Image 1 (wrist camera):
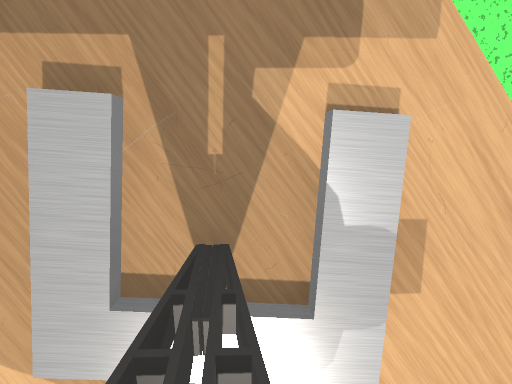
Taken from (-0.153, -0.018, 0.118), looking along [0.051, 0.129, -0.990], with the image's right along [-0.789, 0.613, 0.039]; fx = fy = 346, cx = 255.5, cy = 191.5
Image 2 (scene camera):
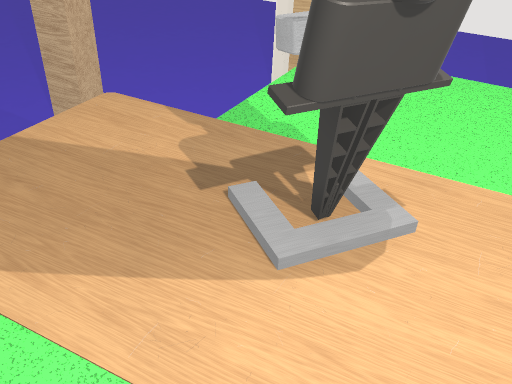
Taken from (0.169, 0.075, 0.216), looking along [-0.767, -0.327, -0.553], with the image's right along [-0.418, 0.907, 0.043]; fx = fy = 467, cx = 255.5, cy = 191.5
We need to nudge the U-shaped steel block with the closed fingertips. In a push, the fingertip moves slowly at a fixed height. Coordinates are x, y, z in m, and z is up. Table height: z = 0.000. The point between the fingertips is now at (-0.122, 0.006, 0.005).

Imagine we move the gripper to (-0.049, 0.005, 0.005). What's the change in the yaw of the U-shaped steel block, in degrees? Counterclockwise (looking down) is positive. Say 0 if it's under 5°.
12

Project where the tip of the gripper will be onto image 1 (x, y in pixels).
(49, 381)

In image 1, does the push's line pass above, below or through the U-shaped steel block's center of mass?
Above it
